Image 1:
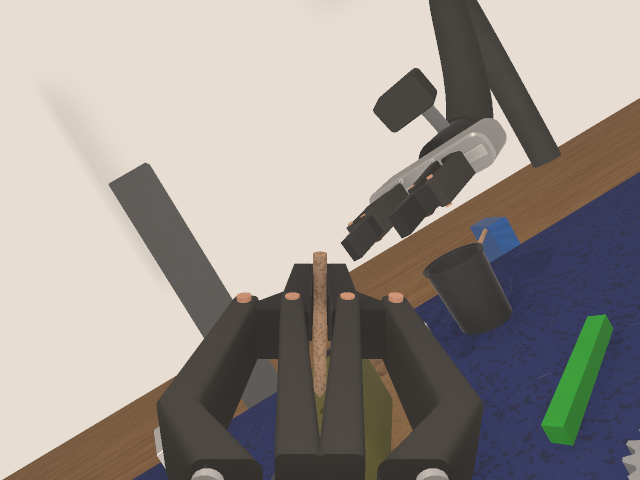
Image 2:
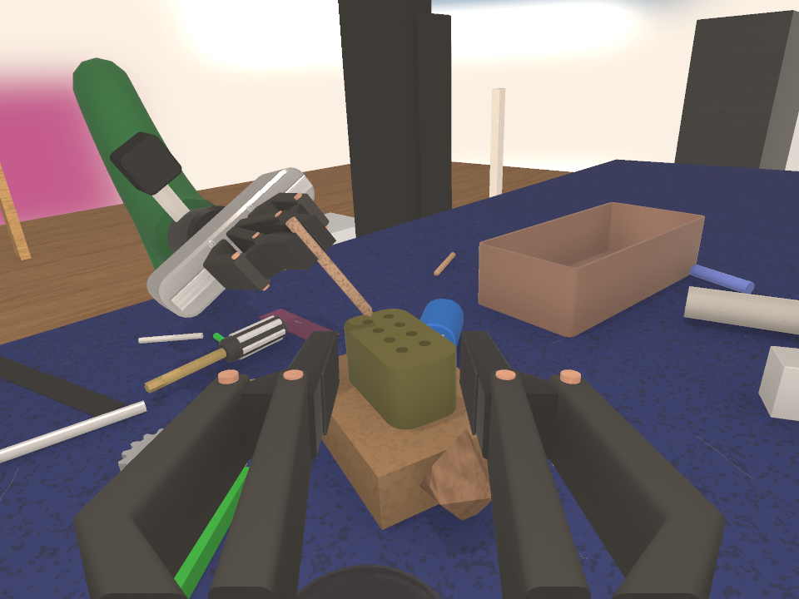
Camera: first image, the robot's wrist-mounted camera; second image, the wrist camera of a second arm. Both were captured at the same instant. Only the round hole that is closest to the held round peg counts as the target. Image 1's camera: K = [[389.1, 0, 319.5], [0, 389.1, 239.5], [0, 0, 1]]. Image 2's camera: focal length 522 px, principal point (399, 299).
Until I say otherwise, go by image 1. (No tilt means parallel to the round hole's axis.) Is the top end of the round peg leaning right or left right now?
Right
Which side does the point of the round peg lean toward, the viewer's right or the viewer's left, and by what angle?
The viewer's left, 25.2°
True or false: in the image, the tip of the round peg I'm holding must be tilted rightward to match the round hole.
True
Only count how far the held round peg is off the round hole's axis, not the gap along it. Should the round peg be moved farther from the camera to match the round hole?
No
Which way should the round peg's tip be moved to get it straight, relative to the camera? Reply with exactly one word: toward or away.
toward
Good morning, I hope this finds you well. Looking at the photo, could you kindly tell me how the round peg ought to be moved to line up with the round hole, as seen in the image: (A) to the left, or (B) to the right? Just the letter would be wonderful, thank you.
A
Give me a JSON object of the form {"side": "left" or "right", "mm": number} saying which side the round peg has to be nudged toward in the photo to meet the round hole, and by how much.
{"side": "left", "mm": 1.0}
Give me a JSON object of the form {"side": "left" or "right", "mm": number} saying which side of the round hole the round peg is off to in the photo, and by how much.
{"side": "right", "mm": 1.0}
